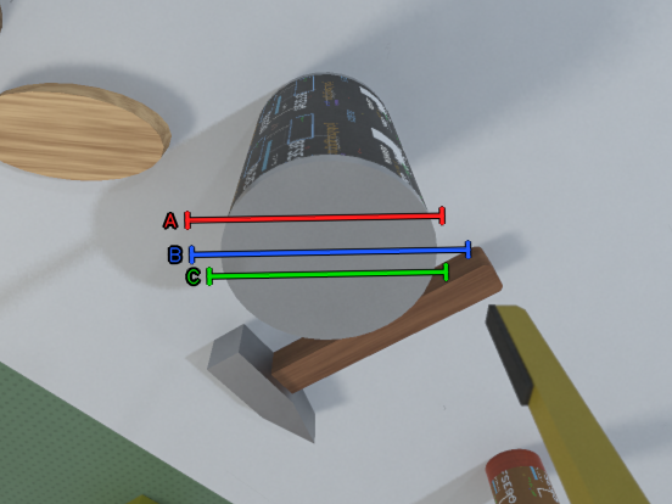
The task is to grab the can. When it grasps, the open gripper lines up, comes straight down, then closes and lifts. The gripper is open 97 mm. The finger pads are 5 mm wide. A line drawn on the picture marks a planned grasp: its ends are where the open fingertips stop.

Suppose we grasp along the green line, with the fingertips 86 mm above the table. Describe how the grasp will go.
It slips out as the fingers close.
